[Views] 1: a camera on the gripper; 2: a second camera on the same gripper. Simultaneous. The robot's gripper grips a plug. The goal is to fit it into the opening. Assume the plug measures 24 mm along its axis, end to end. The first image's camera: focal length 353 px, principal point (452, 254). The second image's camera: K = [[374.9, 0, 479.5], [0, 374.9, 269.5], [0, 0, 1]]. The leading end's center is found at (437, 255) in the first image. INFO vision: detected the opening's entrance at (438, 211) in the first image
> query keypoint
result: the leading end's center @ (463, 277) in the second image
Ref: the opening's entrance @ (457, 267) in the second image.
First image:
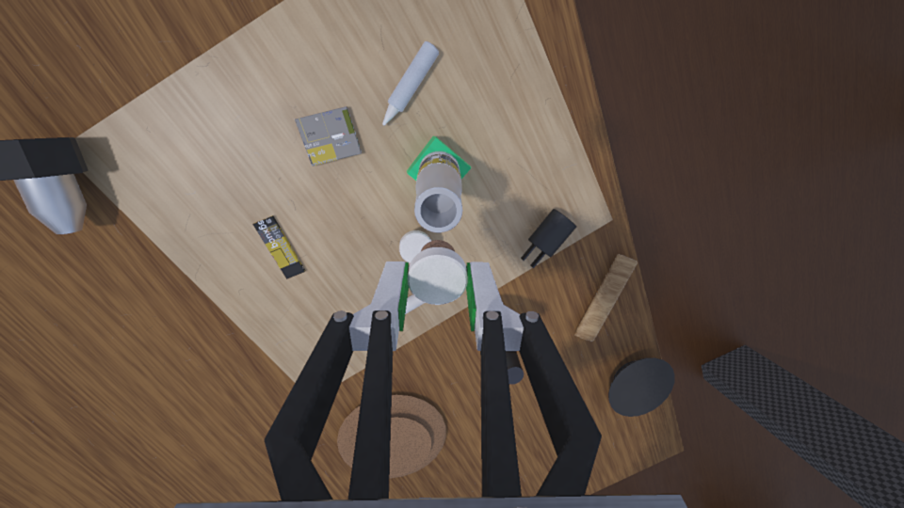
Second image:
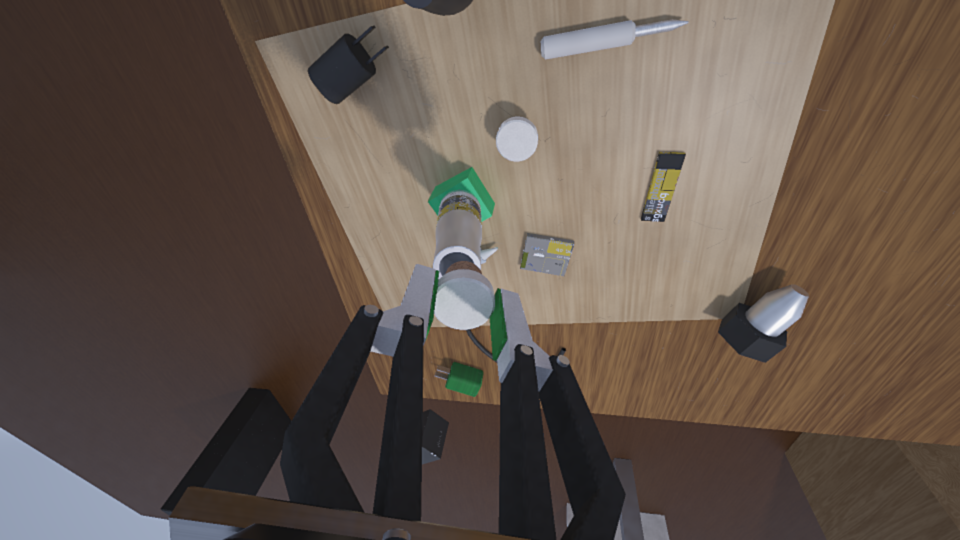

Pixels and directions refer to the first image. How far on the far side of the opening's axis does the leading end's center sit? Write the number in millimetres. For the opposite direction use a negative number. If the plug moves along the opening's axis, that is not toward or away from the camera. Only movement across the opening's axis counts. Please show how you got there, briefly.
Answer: The first image: leading end at (437, 255), opening at (438, 211)
The second image: leading end at (463, 277), opening at (457, 267)
Let g be the gap along the axis, d the offset away from the first image's camera, and s the offset to the right in the first image
s ≈ 0.1 mm
In the first image it looks 22.9 mm out along the axis: 0.37 g + 0.93 d = 22.9
In the second image it looks 4.6 mm out along the axis: 0.53 g - 0.81 d - 0.24 s = 4.6
Solving: g = 28.8 mm, d = 13.2 mm
Final answer: 13.2

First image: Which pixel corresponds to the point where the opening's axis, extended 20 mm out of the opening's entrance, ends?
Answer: (438, 225)

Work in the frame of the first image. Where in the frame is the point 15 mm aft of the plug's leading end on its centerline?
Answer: (437, 271)

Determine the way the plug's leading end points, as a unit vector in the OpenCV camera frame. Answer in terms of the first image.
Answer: [-0.03, -0.51, 0.86]

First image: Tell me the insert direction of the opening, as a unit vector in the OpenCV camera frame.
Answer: [-0.03, -0.48, 0.88]

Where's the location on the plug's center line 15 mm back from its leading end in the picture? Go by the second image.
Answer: (463, 294)

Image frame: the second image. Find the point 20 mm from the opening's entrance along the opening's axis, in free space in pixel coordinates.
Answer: (456, 287)

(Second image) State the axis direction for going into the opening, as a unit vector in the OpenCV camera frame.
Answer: [-0.02, -0.53, 0.85]

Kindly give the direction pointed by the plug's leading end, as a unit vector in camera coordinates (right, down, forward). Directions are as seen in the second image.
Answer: [-0.03, -0.51, 0.86]

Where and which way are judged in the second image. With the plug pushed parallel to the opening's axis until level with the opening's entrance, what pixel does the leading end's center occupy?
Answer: (464, 248)

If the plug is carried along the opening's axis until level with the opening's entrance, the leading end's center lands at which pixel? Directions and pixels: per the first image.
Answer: (438, 231)
